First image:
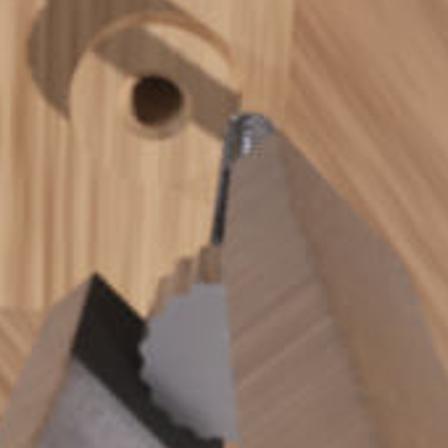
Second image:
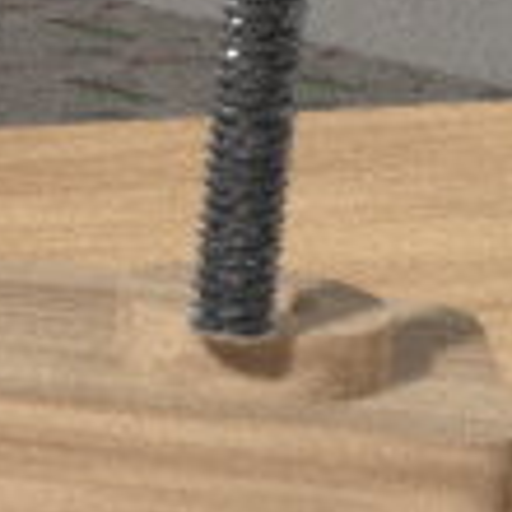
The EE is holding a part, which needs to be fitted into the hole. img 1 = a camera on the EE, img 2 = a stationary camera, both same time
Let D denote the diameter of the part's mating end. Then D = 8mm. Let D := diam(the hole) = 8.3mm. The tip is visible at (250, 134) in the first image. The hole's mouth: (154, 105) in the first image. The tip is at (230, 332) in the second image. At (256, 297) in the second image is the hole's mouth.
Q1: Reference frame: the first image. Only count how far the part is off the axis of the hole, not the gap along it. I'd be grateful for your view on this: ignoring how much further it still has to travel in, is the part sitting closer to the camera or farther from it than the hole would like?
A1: farther

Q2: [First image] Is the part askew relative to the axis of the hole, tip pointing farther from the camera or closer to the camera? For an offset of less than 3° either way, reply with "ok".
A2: ok
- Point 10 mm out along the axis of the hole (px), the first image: (146, 134)
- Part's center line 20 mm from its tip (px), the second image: (252, 118)
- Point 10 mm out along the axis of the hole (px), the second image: (267, 192)
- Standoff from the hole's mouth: 0 mm
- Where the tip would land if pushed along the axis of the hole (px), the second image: (230, 334)
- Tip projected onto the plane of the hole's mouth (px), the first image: (250, 134)
